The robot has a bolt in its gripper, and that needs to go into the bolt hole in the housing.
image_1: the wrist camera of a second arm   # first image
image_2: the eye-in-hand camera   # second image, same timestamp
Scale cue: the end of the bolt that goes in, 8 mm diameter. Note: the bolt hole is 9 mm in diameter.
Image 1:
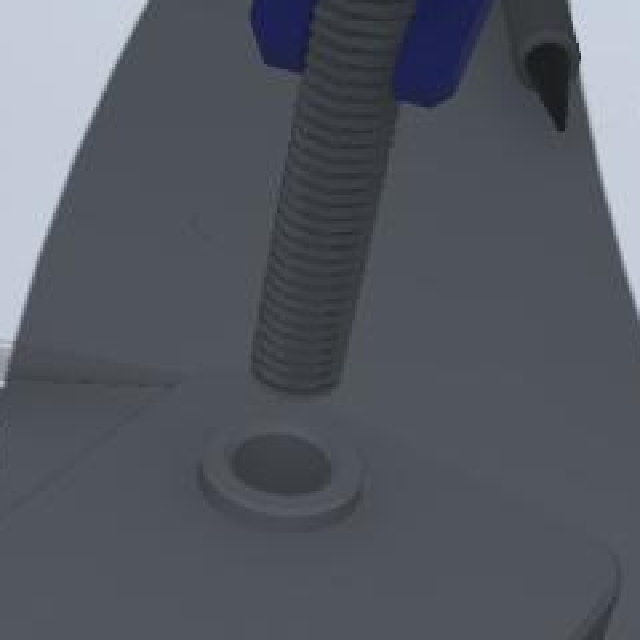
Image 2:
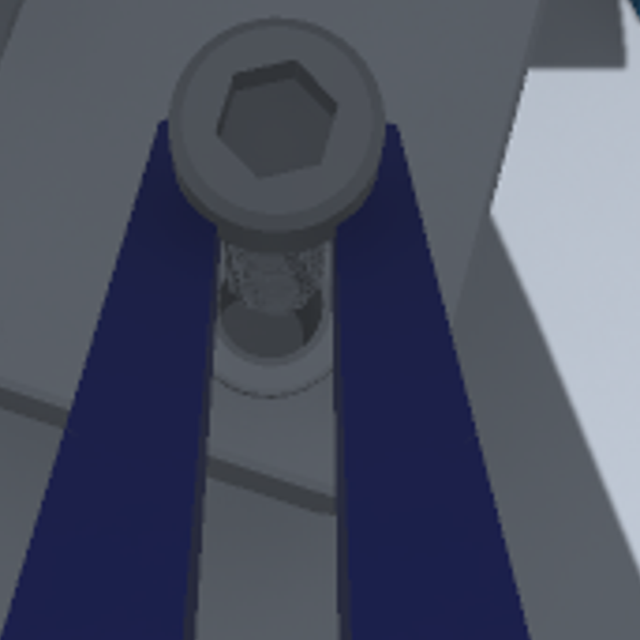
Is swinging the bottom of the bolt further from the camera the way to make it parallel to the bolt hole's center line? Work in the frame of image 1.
No
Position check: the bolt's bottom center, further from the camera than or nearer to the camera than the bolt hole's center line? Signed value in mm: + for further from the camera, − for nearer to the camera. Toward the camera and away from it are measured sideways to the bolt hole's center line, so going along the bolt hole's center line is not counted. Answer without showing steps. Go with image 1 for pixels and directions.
-1.4
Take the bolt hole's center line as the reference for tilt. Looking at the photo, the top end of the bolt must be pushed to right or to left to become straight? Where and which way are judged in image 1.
left
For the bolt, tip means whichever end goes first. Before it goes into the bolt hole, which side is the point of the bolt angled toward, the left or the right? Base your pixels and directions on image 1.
It's angled toward the left.
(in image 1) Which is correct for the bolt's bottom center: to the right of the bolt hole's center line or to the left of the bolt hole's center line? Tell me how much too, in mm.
0.0 mm
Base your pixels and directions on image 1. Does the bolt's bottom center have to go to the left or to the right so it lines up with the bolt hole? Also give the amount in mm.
0.0 mm
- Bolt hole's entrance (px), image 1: (282, 457)
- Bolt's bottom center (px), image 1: (294, 374)
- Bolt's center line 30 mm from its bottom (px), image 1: (357, 53)
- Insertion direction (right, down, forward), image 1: [-0.07, 0.79, 0.61]
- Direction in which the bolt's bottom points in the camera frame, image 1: [-0.10, 0.76, 0.64]
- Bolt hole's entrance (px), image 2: (270, 302)
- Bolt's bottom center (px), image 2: (274, 266)
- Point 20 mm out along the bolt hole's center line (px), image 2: (283, 264)
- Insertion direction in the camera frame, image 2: [-0.08, 0.37, 0.92]
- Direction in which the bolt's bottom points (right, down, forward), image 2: [-0.03, 0.39, 0.92]
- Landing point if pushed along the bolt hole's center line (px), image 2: (268, 285)
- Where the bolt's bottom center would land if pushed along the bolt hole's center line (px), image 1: (280, 467)
